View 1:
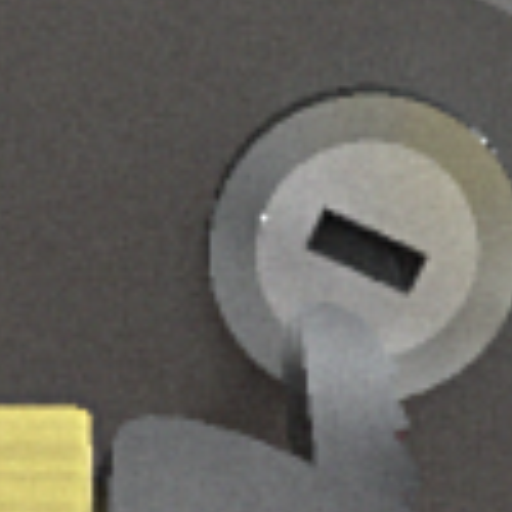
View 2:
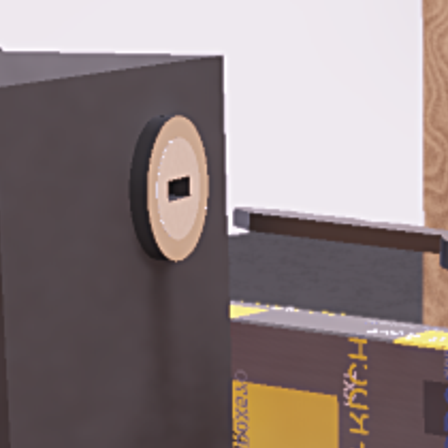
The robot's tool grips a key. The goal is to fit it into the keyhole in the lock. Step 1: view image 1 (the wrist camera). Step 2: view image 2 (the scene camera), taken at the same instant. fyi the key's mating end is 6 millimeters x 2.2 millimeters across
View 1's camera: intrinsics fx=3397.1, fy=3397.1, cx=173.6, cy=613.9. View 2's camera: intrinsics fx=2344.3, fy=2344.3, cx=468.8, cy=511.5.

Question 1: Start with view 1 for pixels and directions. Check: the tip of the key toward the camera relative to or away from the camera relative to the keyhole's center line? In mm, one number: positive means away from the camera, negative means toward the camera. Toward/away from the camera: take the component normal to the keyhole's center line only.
1.4

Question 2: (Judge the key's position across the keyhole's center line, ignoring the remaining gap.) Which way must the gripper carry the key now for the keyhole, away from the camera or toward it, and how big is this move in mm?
Toward the camera, 1.4 mm.

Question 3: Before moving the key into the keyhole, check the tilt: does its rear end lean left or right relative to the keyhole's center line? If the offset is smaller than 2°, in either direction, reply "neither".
Left

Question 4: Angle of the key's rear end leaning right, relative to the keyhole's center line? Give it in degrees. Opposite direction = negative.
-3

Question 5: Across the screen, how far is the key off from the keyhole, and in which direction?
2.7 mm to the left

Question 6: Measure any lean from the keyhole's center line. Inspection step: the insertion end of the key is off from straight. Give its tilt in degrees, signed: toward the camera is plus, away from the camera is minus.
3°

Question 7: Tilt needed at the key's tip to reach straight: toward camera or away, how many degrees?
Away, 3°
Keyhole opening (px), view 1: (366, 251)
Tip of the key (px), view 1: (338, 328)
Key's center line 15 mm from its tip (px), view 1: (352, 429)
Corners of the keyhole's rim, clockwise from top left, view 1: (324, 206), (429, 255), (408, 295), (303, 247)
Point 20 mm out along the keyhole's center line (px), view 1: (402, 350)
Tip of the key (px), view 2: (235, 216)
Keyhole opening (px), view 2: (178, 188)
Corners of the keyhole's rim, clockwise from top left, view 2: (167, 181), (189, 175), (190, 196), (167, 202)
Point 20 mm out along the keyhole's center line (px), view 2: (336, 194)
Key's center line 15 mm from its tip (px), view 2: (354, 230)
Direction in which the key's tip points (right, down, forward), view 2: [-0.95, -0.15, 0.28]
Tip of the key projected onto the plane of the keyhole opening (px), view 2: (176, 213)
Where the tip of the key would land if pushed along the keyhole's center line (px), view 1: (327, 291)
